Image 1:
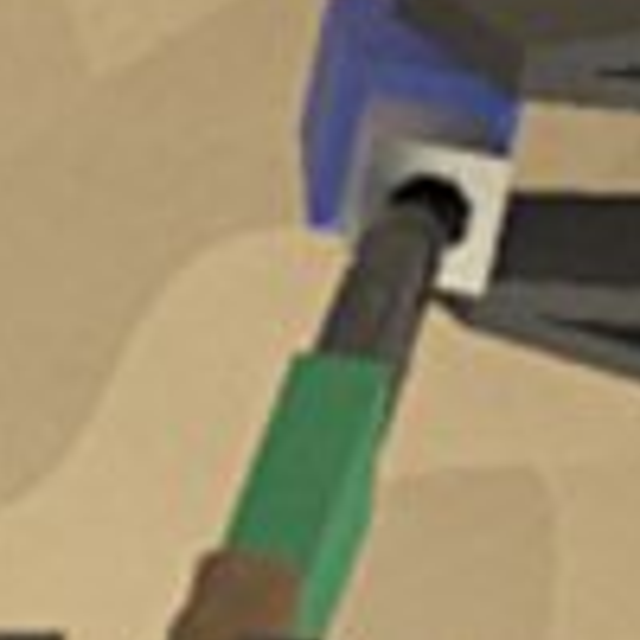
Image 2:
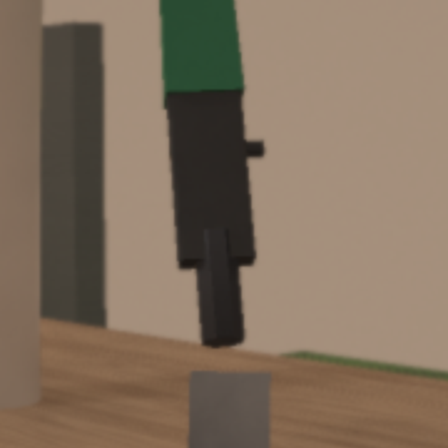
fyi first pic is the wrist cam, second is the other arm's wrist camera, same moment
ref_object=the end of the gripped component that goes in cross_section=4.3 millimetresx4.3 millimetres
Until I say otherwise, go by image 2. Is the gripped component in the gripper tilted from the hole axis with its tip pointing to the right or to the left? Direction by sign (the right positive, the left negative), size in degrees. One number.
6
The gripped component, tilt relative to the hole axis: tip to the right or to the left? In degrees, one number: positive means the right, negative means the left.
6
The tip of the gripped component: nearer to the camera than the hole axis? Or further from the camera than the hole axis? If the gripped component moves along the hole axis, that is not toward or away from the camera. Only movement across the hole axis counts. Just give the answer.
further
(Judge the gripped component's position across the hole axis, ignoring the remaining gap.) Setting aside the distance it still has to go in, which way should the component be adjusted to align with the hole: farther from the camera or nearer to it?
Nearer
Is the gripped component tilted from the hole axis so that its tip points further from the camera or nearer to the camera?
nearer
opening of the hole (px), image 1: x=428, y=215
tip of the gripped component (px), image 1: x=407, y=242
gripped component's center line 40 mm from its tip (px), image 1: x=286, y=557
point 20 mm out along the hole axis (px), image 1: x=451, y=329
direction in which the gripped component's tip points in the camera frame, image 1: [0.17, -0.32, 0.93]
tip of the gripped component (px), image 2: x=223, y=342
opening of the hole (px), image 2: x=230, y=373
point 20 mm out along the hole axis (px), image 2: x=235, y=174
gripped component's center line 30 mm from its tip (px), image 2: x=201, y=69
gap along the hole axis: 3 mm
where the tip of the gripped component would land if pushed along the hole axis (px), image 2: x=222, y=374
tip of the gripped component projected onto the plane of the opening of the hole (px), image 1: x=404, y=225
